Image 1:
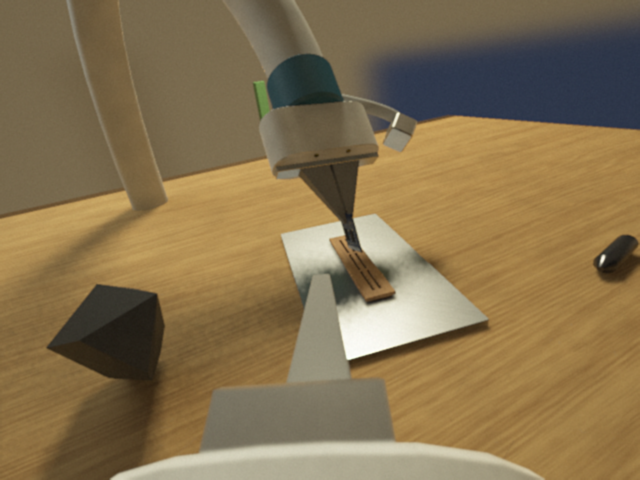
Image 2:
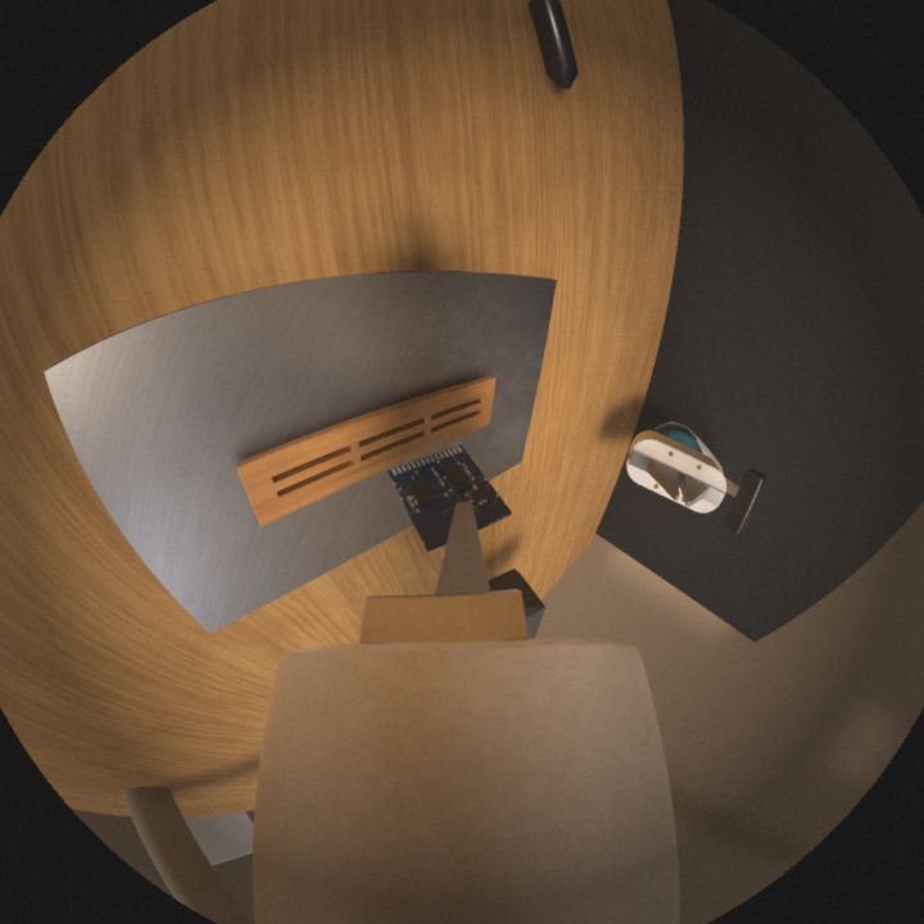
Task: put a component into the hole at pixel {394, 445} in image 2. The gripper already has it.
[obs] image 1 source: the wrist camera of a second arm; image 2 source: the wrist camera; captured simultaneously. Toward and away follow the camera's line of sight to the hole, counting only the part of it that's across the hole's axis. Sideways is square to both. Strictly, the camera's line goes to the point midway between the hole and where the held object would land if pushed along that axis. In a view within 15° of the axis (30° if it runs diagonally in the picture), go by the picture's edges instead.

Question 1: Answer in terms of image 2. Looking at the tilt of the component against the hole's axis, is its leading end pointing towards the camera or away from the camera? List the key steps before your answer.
Leading end at (425, 458)
20 mm back along its center line: (446, 492)
If it were straight, that would be at (459, 483)
The difference has a component of 2.4 px towards the camera
At about 1.46 px/mm, that's 2.4 / 1.46 = 1.6 mm
Its rear end leans asin(1.6 / 20) = 5° that way, so its leading end points away from the camera
So: Away
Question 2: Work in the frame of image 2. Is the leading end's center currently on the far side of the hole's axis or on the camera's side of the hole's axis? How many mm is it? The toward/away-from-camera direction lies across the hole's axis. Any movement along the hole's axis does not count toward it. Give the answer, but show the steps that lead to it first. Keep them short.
Image 2: leading end at (425, 458), hole at (394, 445)
Image 1: leading end at (355, 250), hole at (354, 261)
Let g be the gap along the axis, d the offset away from image 2's camera, and s the offset downward in image 2
s ≈ -3.5 mm
In image 2 it looks 12.8 mm out along the axis: 0.71 g + 0.71 d + 0.01 s = 12.8
In image 1 it looks 11.5 mm out along the axis: 0.85 g - 0.43 d + 0.29 s = 11.5
Solving: g = 15.9 mm, d = 2.2 mm
So: 2.2 mm to the far side
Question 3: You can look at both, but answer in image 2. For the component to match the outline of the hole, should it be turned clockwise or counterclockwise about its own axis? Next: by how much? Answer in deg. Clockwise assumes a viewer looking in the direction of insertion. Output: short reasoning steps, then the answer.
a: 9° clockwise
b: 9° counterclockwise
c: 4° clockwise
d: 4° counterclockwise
Across its leading end, its midline runs from (387, 471) to (460, 445)
Matched to the hole, that would run from (387, 466) to (460, 450)
So it's rolled about 9° counterclockwise
So: a
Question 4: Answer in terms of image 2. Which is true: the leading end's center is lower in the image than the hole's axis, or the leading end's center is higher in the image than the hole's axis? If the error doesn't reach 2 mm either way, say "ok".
Higher
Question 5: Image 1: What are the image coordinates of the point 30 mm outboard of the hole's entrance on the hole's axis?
(352, 235)
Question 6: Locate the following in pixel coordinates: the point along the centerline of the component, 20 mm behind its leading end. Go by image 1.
(349, 231)
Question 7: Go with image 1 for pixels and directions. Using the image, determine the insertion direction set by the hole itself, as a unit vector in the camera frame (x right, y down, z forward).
[0.12, 0.88, 0.46]
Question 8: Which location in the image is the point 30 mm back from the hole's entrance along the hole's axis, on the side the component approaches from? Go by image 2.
(440, 481)
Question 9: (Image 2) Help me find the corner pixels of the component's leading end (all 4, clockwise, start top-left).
(387, 469), (460, 444), (460, 447), (388, 472)
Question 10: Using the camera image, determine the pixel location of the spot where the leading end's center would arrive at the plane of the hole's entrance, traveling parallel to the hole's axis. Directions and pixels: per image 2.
(402, 440)
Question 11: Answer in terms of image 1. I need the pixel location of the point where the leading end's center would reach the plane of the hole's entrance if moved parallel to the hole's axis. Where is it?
(356, 263)
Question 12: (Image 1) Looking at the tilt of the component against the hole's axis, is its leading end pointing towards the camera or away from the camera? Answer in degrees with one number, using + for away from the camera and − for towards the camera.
-13
